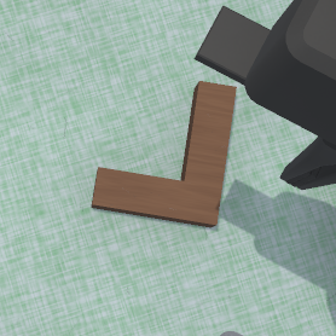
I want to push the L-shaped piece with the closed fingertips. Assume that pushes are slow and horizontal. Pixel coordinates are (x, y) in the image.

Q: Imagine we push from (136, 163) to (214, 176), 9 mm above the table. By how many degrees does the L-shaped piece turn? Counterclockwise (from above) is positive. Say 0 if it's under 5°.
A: 0

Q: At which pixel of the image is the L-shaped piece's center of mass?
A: (179, 169)

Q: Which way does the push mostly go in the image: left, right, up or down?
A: right
